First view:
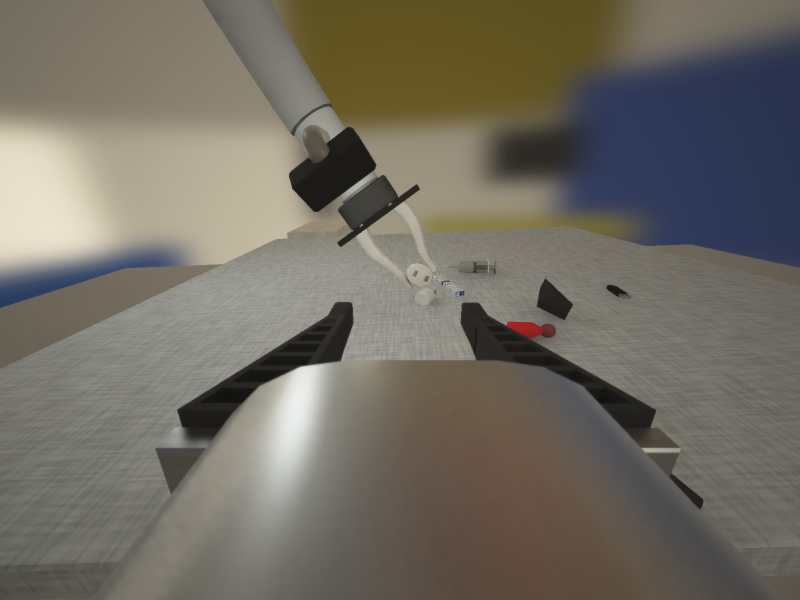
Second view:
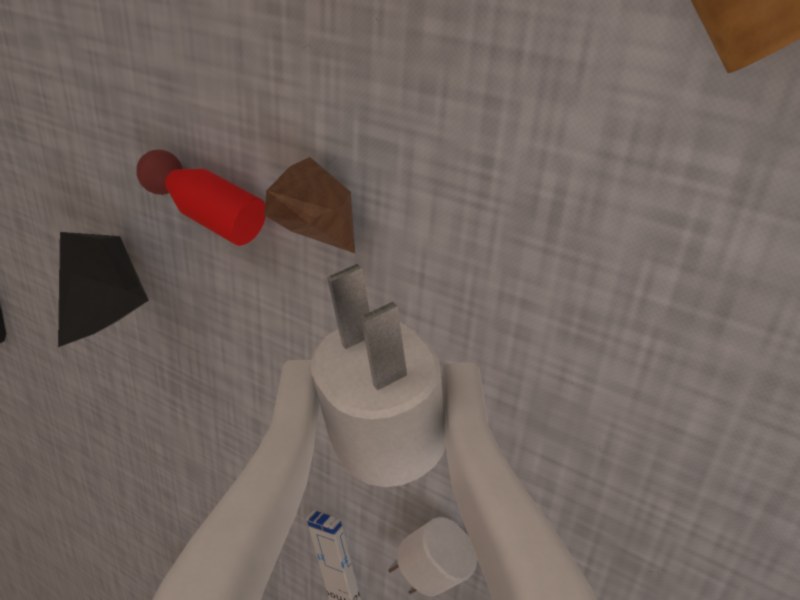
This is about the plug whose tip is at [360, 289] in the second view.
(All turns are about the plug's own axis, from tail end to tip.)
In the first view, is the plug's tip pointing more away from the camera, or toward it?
toward
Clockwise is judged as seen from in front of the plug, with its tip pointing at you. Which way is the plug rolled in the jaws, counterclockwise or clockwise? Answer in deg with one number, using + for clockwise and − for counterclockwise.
-30.1
